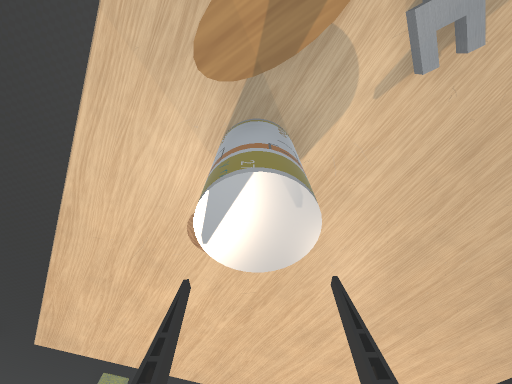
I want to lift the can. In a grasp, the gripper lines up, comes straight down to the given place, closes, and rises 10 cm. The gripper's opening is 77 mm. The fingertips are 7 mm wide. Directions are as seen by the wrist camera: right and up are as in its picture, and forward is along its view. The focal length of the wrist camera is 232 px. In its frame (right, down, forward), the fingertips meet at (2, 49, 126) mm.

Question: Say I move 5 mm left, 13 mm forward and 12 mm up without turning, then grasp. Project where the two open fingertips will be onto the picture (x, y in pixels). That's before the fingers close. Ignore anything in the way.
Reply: (186, 255) and (315, 252)

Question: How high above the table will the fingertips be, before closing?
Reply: 114 mm

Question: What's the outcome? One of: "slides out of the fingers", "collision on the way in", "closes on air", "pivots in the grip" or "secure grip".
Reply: closes on air

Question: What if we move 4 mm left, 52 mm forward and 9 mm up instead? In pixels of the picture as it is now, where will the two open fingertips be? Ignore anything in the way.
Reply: (204, 244) and (304, 242)

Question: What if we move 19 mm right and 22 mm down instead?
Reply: (224, 324) and (366, 321)
